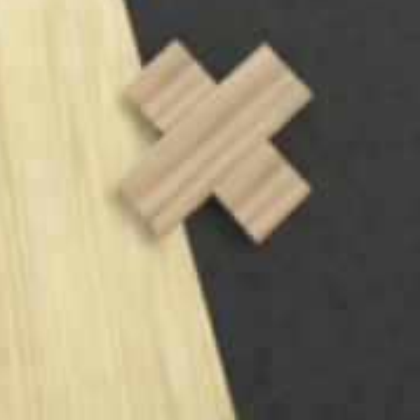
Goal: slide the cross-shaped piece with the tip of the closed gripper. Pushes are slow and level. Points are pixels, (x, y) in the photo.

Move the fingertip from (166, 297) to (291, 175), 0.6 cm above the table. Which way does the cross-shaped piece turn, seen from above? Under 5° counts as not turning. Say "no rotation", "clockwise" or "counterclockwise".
counterclockwise
